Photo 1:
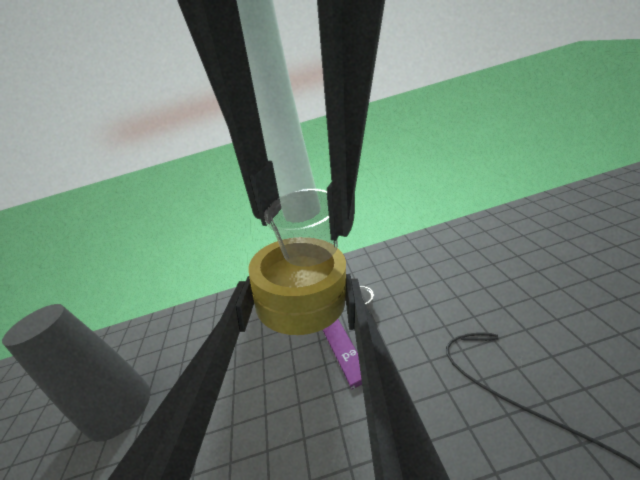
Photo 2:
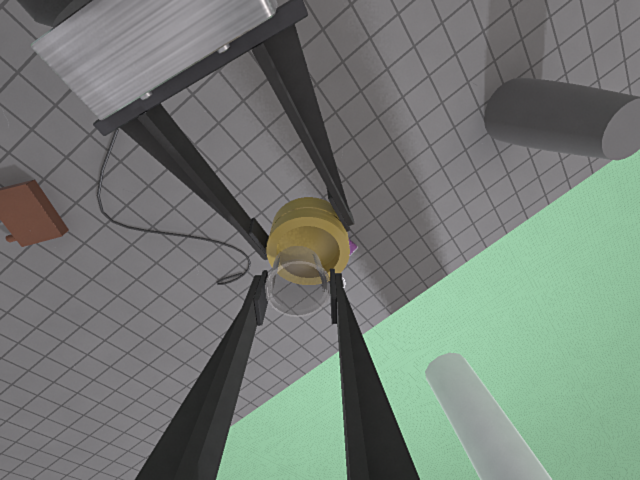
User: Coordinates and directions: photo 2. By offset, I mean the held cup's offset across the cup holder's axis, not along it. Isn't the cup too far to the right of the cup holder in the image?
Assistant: No

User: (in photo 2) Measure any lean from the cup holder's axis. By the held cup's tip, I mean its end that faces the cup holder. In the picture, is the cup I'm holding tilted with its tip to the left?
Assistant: Yes

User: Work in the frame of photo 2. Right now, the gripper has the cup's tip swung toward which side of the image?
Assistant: Left

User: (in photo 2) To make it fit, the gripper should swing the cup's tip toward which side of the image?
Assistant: Right

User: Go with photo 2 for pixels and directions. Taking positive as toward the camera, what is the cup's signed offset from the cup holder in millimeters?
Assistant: -3.5 mm

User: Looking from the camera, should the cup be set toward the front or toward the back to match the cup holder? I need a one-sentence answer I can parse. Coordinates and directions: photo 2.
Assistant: It should be set toward the front.

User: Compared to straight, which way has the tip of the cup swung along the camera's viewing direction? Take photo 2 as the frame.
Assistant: Away from the camera
